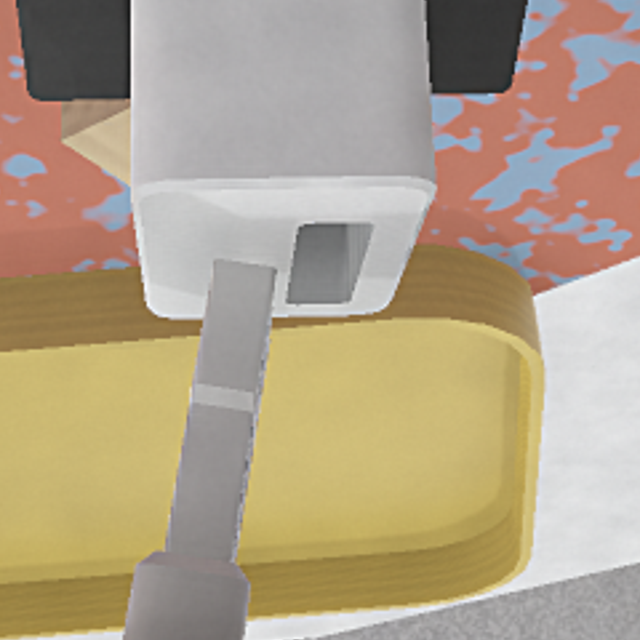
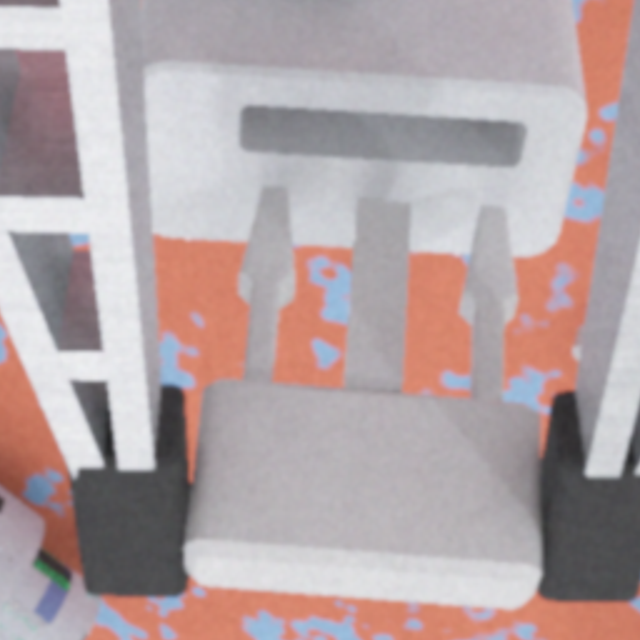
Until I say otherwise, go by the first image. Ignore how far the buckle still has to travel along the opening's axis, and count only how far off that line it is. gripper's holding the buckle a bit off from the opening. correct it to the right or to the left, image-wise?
to the right
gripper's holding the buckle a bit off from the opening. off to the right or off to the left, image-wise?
to the left
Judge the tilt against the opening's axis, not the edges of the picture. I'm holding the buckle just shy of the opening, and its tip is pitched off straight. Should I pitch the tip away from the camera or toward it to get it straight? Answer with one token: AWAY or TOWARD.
TOWARD
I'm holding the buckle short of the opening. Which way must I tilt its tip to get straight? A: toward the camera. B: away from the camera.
A
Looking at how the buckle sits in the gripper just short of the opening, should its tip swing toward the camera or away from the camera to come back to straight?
Its tip should swing 3° toward the camera.
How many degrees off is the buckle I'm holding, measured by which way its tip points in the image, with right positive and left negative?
10°
